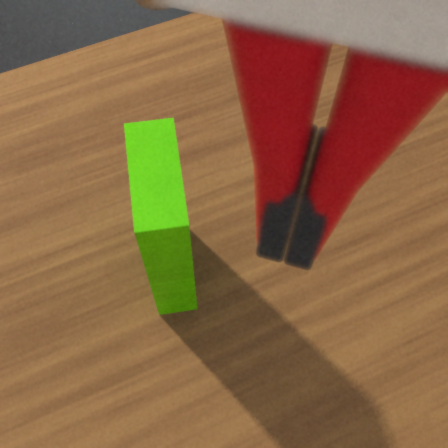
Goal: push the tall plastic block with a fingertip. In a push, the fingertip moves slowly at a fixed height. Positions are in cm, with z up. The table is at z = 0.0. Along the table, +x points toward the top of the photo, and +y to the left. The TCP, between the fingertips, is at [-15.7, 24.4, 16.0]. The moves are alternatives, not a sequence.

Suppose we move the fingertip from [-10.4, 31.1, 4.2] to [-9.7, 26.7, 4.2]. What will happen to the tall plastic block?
It starts to tip over.

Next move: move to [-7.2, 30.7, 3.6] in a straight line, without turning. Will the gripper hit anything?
Yes.
